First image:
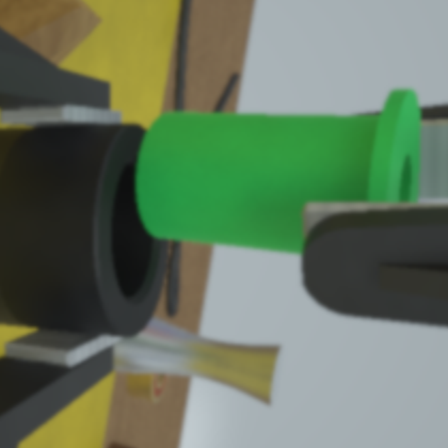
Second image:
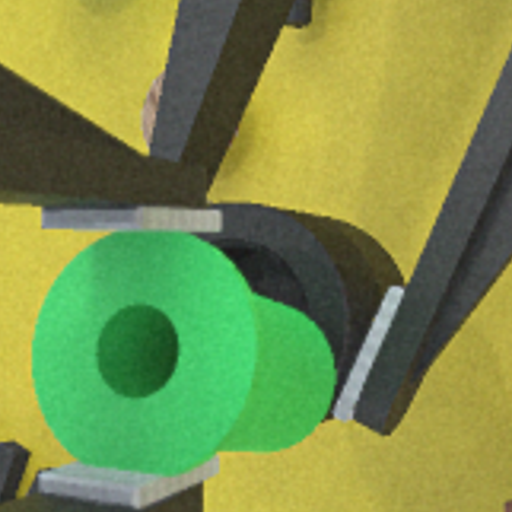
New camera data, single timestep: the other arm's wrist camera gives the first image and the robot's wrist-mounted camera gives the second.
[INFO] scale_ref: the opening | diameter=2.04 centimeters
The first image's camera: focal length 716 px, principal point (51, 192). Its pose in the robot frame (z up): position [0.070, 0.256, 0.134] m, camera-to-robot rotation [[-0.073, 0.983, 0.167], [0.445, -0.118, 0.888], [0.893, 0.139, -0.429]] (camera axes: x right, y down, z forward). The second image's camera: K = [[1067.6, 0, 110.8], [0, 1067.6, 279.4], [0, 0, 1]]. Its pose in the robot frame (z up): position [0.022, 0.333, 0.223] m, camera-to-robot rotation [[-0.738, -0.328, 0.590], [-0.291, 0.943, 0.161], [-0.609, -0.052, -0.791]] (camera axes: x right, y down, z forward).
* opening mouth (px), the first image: (138, 229)
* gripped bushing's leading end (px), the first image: (165, 175)
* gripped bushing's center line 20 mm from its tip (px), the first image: (299, 184)
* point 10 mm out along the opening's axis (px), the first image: (204, 231)
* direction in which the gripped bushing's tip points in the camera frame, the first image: [-0.83, -0.08, 0.56]
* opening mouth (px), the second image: (229, 322)
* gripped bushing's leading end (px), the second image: (262, 377)
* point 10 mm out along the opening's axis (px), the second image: (197, 324)
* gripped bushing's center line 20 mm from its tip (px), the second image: (193, 362)
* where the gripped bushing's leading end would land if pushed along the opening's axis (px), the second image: (271, 375)
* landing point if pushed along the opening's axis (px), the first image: (146, 175)

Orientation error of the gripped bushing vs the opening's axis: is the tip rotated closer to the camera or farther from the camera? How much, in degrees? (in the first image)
7° farther

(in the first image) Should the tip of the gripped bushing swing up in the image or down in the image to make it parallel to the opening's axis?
down

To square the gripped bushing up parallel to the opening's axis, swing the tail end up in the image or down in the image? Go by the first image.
up

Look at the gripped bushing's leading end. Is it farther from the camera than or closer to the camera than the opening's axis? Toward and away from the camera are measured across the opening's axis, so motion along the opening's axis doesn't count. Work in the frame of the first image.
farther

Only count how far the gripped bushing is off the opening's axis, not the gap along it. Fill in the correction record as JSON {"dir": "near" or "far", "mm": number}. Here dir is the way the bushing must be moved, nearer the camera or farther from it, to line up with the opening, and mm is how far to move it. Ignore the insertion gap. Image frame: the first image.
{"dir": "near", "mm": 3.3}

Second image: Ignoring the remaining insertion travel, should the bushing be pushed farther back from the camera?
Yes.

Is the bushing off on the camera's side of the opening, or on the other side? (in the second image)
the camera's side
